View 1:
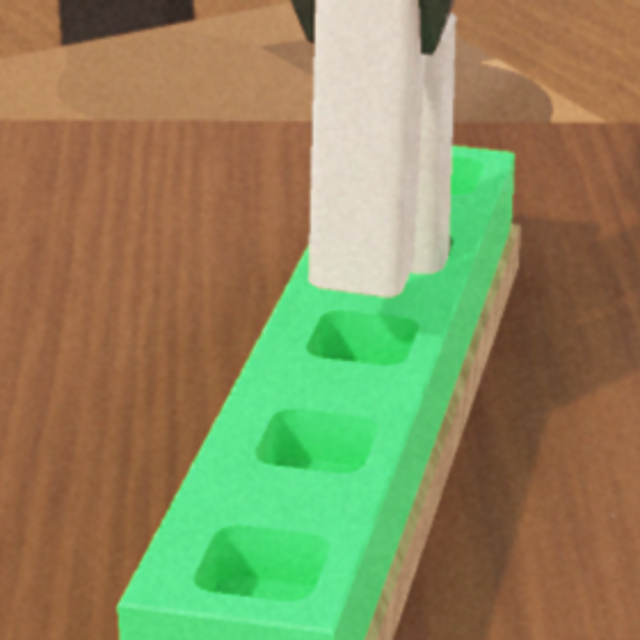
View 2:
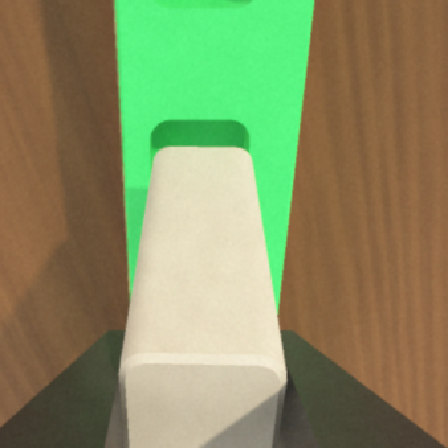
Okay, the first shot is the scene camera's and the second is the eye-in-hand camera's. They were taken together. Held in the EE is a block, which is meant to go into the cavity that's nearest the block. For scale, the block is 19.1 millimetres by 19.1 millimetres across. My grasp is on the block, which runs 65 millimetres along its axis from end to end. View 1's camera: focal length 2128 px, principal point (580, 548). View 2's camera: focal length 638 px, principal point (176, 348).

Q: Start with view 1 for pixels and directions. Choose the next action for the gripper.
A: Shift the block 1.1 mm away from the viewer. Then push it straight in.
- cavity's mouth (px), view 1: (363, 337)
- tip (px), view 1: (361, 274)
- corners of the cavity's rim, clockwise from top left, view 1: (324, 307), (423, 319), (403, 367), (301, 355)
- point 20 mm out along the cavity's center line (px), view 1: (363, 251)
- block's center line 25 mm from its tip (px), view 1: (366, 161)
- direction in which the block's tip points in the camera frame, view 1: [-0.09, 0.82, 0.56]
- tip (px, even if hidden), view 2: (201, 192)
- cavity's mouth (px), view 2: (199, 168)
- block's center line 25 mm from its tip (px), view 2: (201, 254)
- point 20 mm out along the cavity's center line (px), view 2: (202, 208)
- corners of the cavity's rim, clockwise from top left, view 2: (149, 119), (251, 119), (244, 213), (151, 213)
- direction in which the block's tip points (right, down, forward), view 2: [0.03, -0.61, 0.79]
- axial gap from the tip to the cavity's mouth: 15.4 mm
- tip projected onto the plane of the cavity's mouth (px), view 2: (199, 163)
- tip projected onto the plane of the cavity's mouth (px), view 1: (361, 339)
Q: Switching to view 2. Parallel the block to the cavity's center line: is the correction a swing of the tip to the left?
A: yes
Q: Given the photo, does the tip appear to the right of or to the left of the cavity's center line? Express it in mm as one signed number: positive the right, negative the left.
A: 0.2
